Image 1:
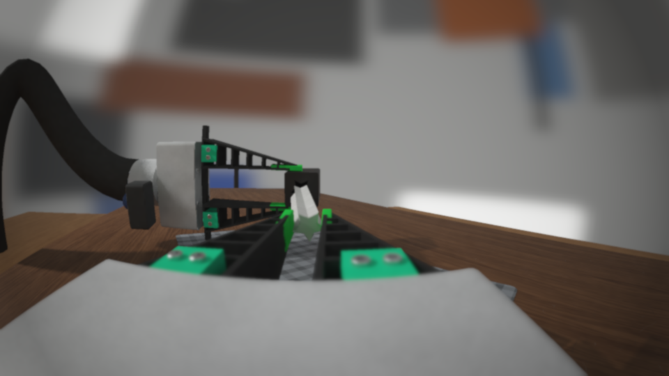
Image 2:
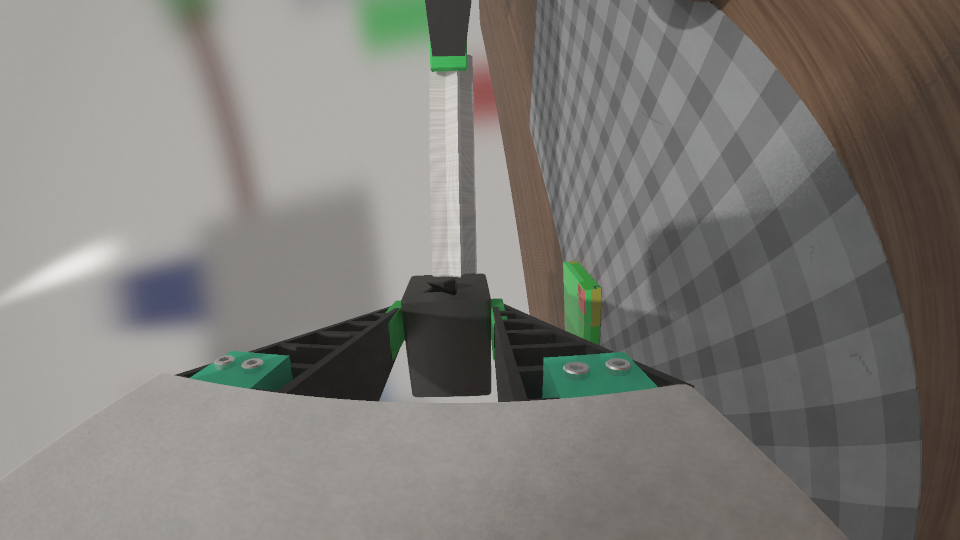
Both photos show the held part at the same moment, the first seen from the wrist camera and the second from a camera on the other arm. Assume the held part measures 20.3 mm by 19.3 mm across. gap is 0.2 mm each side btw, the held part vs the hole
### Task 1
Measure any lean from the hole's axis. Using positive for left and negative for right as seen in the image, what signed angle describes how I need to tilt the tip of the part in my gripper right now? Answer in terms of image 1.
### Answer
-9°
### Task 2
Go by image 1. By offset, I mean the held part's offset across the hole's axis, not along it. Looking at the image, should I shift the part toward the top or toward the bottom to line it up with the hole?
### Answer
Shift it toward the top of the image.
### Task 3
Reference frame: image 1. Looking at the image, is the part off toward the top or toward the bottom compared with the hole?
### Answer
It's off toward the bottom of the image.
